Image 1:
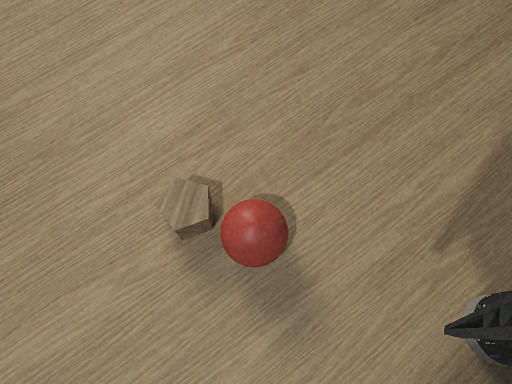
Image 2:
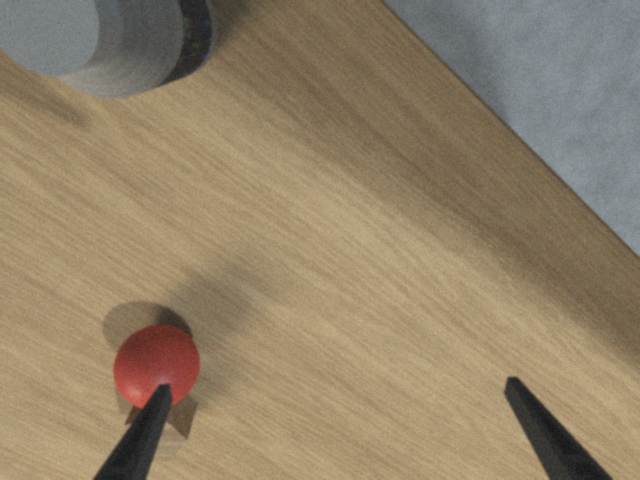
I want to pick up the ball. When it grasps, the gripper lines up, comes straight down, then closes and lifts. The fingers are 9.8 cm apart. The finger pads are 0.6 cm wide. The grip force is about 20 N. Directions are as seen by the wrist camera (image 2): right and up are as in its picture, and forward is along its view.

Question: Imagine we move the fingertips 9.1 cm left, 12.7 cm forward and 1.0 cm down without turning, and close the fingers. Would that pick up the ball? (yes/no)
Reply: no

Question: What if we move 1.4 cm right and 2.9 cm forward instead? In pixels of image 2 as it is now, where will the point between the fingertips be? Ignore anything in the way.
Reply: (376, 361)

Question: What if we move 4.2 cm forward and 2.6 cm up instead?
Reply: (335, 284)

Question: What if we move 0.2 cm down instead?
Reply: (340, 397)

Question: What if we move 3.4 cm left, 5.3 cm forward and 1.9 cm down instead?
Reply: (250, 391)
